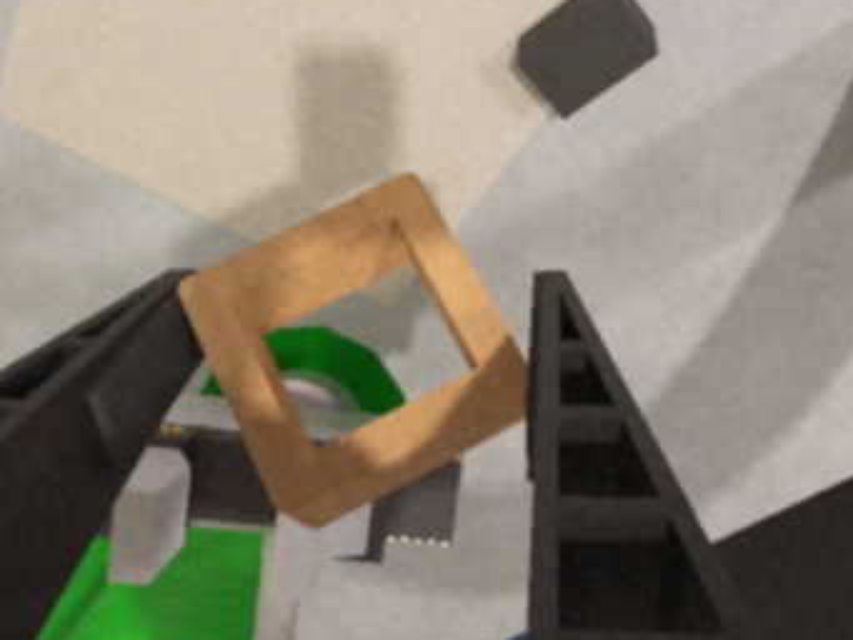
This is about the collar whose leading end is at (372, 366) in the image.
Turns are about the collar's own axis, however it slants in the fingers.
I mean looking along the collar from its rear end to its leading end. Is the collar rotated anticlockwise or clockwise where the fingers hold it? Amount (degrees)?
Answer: Anticlockwise, 30°

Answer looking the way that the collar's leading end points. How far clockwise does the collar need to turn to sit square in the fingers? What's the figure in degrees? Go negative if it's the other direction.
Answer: 30

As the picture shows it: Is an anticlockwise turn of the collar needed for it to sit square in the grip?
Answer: No

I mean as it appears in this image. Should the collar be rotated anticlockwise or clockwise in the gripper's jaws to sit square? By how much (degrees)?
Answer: Clockwise, 30°
